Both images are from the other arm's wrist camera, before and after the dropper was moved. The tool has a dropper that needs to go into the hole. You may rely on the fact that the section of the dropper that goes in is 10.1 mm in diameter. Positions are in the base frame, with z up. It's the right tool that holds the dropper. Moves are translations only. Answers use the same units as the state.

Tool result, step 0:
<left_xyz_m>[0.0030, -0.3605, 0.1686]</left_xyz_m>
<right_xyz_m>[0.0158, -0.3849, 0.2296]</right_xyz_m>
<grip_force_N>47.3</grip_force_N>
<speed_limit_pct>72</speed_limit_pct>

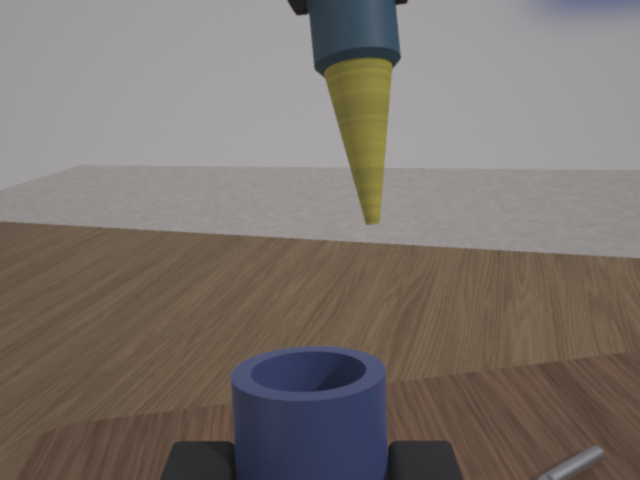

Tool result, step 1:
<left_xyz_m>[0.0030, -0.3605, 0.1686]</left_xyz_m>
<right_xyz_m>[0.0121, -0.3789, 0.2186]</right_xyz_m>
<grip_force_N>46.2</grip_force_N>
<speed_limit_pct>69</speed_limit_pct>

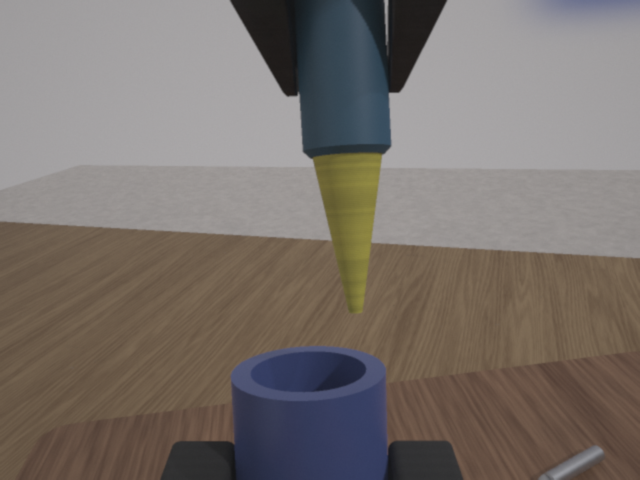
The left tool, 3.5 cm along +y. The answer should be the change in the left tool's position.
[0.0000, 0.0350, 0.0000]
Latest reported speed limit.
69%
